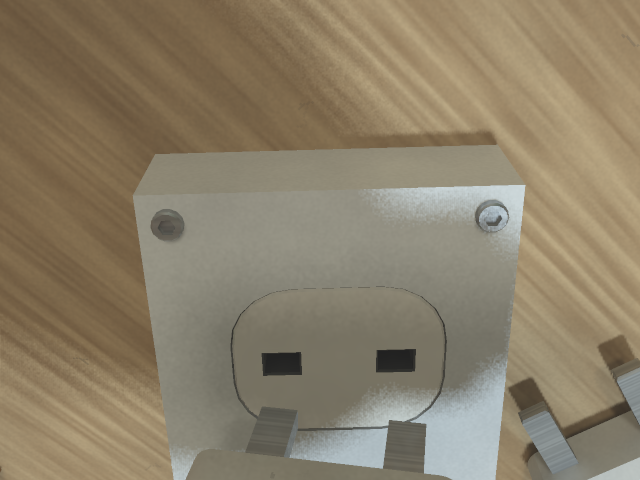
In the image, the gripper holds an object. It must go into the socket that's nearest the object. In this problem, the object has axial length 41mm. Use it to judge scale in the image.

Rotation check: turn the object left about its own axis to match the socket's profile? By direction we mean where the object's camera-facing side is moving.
Yes

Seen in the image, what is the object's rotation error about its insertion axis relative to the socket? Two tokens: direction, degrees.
clockwise 2

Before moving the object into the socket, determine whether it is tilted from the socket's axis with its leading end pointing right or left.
Right

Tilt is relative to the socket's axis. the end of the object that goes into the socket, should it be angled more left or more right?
left

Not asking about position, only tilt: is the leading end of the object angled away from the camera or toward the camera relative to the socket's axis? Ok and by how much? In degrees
Away, 1 degree
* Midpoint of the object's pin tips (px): (343, 422)
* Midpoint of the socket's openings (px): (338, 362)
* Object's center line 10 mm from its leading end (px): (334, 462)
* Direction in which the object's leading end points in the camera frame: [0.16, -0.43, 0.89]
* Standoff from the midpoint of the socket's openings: 17.5 mm
